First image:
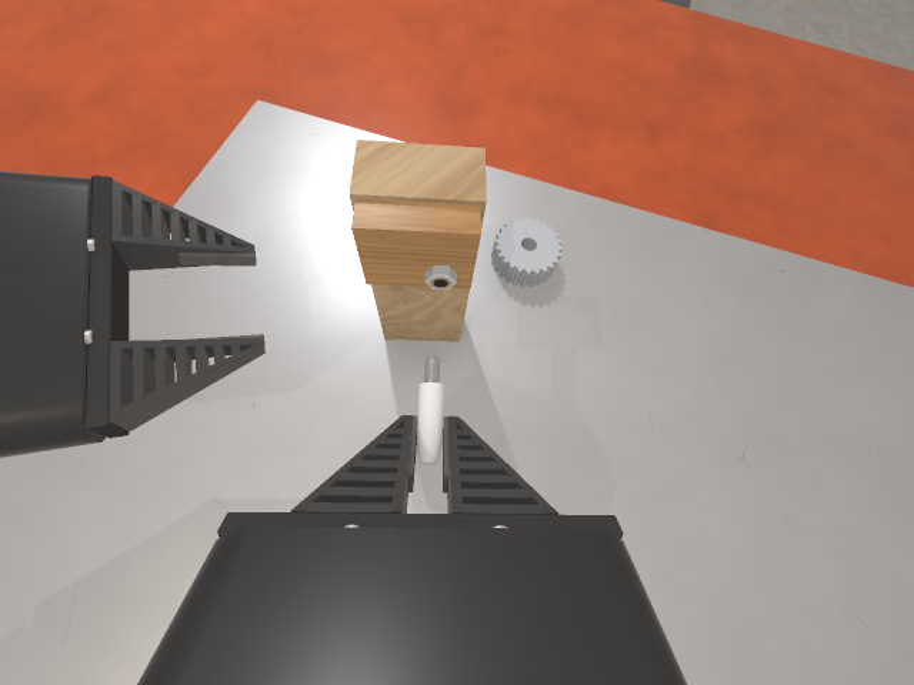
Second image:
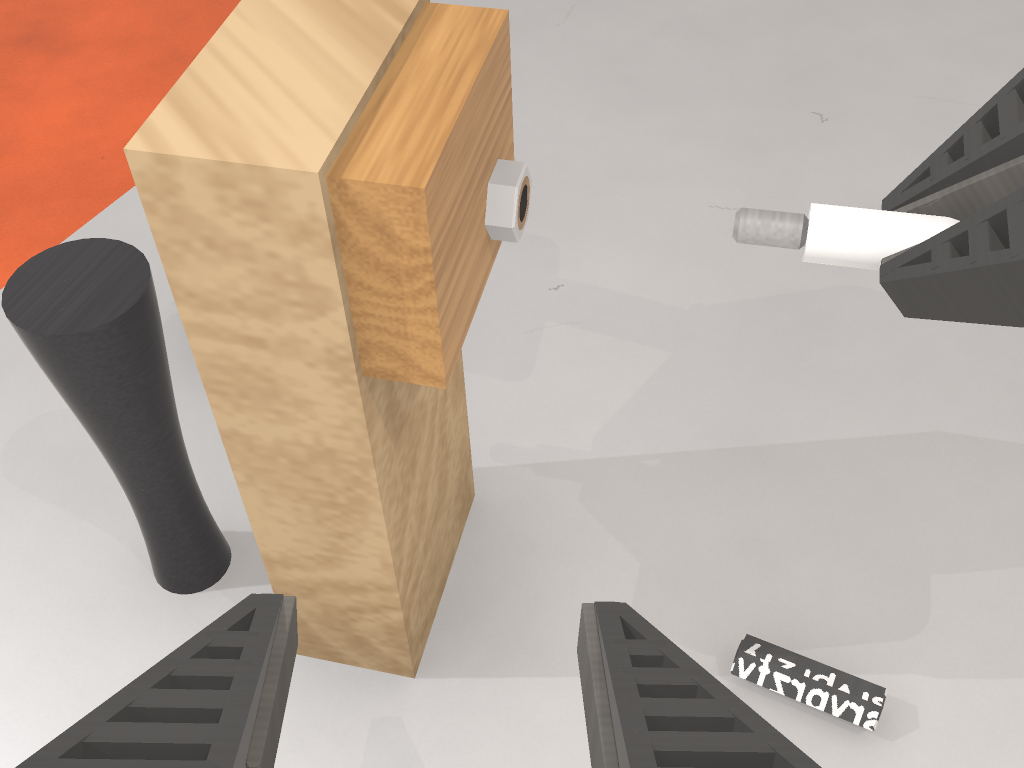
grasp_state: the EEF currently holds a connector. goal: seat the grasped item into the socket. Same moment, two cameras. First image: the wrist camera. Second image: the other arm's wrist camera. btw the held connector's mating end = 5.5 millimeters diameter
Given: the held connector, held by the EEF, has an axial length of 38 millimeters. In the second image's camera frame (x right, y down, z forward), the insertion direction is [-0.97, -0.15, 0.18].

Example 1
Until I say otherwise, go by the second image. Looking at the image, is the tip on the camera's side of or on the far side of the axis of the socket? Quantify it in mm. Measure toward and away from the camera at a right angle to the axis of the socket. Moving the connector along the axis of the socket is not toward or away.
camera's side, 3 mm
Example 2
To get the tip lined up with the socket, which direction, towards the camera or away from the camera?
away
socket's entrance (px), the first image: [440, 283]
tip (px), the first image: [432, 357]
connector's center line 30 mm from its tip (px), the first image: [429, 439]
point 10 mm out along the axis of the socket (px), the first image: [440, 304]
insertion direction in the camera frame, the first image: [0.01, -0.92, 0.39]
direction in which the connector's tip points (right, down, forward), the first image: [0.01, -0.91, 0.41]
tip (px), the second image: [734, 224]
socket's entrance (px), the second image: [523, 203]
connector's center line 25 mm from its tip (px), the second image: [901, 242]
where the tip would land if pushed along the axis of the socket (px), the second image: [519, 198]
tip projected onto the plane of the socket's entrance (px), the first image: [435, 279]
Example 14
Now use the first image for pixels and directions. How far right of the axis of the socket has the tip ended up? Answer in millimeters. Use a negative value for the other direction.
-2
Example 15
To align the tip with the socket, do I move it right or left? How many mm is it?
right, 2 mm
